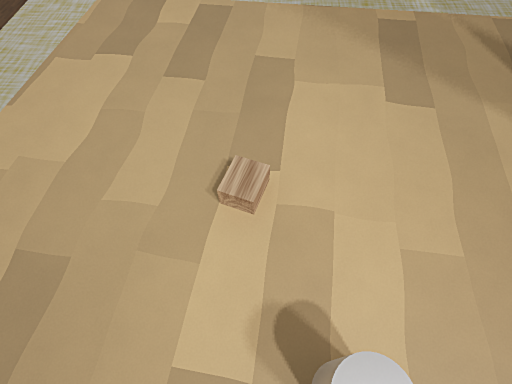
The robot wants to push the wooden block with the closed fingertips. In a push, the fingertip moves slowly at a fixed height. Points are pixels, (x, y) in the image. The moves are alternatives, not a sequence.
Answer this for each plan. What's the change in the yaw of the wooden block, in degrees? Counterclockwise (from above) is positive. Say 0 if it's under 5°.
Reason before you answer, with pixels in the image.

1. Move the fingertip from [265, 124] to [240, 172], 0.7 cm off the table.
Center of mass: [244, 184]
Looking along the push, its line passes 0.6 cm right of the center of mass.
Pushing on the right turns it counterclockwise.
Answer: 34

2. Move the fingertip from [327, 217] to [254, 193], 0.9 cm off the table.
Center of mass: [244, 184]
Looking along the push, its line passes 0.5 cm left of the center of mass.
Pushing on the left turns it clockwise.
Answer: -23

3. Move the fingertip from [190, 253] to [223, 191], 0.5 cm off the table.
Center of mass: [244, 184]
Looking along the push, its line passes 1.1 cm left of the center of mass.
Pushing on the left turns it clockwise.
Answer: -32

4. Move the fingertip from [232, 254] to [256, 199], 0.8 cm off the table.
Center of mass: [244, 184]
Looking along the push, its line passes 1.1 cm right of the center of mass.
Pushing on the right turns it counterclockwise.
Answer: 28

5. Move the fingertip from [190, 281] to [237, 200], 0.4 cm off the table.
Center of mass: [244, 184]
The line of the push goes through the center of mass.
That leaves almost no lever to turn it.
Answer: 0
